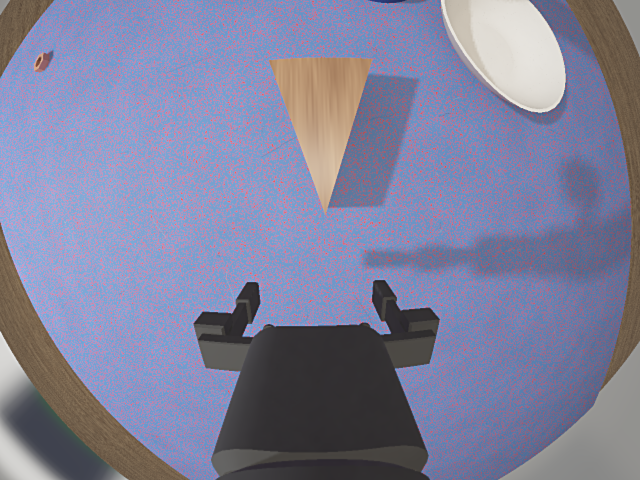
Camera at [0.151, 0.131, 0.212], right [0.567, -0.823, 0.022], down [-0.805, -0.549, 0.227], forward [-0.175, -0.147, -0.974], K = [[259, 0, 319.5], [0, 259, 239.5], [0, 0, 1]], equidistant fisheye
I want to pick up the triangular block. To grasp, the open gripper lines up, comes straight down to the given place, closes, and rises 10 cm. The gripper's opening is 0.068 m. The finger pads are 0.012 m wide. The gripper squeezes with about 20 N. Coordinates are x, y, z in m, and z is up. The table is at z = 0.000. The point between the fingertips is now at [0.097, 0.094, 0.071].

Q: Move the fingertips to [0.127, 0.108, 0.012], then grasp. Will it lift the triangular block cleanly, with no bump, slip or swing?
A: No

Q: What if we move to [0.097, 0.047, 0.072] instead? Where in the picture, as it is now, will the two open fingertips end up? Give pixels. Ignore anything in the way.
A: [322, 331] and [424, 324]

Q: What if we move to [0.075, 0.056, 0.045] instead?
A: [295, 327] and [384, 323]
